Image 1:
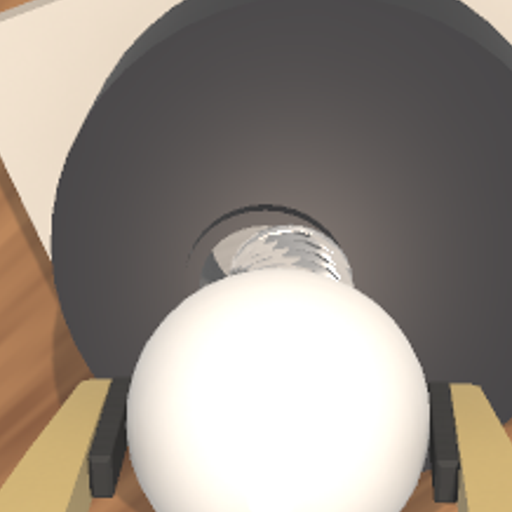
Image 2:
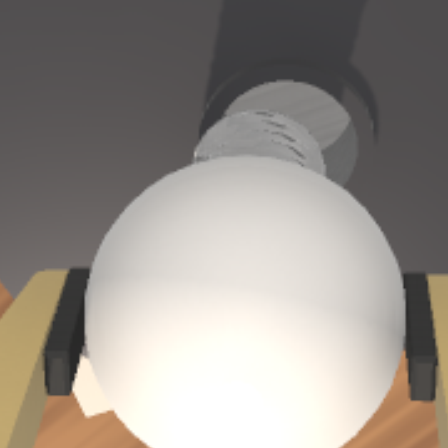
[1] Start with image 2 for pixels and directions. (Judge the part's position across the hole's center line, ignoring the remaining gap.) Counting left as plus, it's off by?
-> 3.3 mm

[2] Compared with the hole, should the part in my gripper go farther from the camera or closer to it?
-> It should go closer to the camera.
